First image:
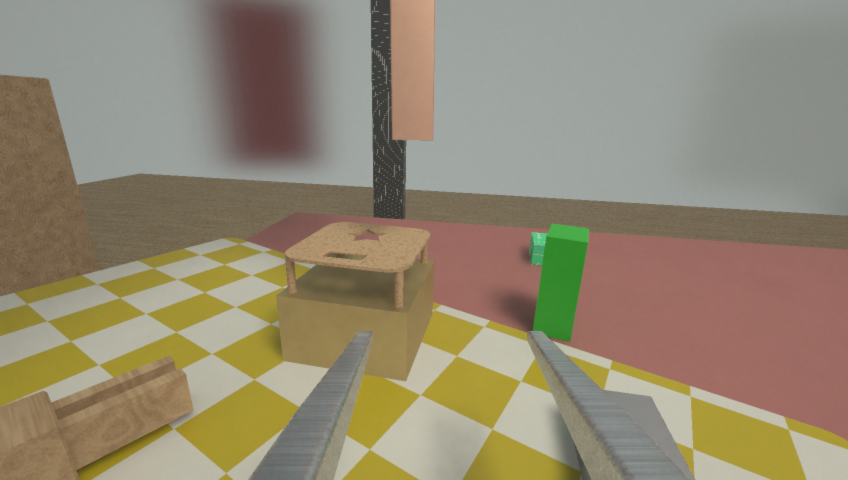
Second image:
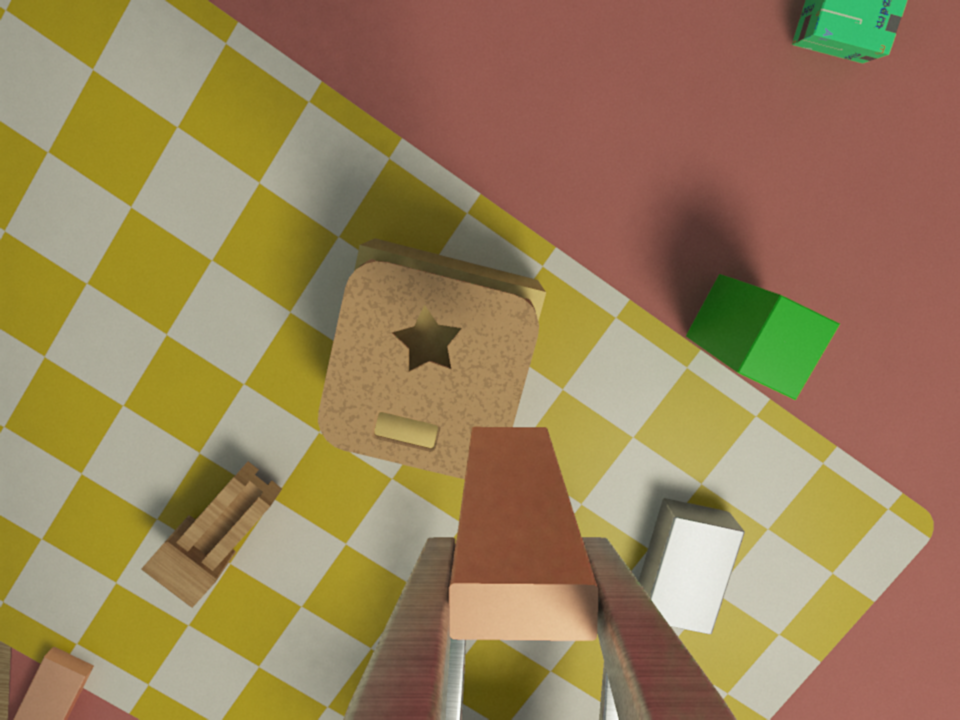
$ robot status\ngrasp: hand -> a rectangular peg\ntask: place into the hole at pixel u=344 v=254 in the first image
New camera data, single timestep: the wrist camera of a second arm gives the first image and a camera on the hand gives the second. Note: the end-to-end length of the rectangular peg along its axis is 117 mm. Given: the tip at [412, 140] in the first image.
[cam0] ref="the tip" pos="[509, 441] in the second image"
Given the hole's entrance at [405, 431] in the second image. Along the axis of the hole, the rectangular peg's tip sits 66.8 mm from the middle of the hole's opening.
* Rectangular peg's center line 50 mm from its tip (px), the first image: [412, 48]
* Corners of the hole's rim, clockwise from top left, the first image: [320, 255], [328, 249], [367, 253], [360, 259]
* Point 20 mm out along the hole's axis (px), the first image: [343, 222]
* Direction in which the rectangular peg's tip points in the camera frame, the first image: [-0.01, 0.97, 0.24]
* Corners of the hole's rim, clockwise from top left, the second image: [378, 411], [438, 426], [432, 450], [373, 435]
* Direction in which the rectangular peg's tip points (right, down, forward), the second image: [0.02, -0.13, 0.99]
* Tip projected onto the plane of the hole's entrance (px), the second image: [503, 388]
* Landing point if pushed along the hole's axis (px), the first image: [410, 245]
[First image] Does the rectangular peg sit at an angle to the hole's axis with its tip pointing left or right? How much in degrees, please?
Right, 1 degree
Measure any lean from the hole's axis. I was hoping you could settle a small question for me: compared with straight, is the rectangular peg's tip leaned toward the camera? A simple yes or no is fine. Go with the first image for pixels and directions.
Yes
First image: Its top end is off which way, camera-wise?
Away from the camera.
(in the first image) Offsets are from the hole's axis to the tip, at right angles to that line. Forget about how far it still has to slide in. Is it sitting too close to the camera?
No
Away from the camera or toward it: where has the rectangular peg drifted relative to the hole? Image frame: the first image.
Away from it
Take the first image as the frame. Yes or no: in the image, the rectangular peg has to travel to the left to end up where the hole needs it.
Yes
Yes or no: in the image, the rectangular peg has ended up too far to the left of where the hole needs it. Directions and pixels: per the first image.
No
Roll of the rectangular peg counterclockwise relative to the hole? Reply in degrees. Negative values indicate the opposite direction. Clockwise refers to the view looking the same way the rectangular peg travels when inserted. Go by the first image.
+14
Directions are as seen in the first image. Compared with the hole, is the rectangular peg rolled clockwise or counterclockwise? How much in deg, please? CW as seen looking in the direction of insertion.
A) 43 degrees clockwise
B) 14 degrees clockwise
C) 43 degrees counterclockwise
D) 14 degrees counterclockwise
D
